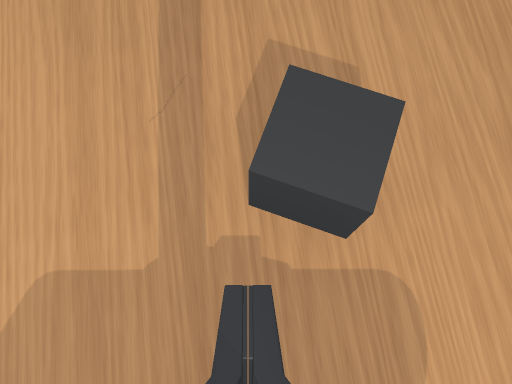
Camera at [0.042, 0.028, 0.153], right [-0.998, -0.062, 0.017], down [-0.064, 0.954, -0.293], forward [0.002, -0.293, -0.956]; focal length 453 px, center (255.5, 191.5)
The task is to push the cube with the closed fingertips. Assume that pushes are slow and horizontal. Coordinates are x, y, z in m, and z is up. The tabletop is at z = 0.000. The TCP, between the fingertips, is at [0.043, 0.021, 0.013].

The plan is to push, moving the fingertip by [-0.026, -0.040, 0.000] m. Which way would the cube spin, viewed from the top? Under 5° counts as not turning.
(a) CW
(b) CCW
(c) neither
b

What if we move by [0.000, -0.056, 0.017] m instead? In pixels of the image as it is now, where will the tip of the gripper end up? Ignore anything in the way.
[260, 112]

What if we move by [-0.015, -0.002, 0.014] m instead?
[305, 299]

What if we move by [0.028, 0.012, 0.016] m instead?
[135, 346]

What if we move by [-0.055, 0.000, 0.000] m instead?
[431, 319]

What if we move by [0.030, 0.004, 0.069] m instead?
[45, 295]
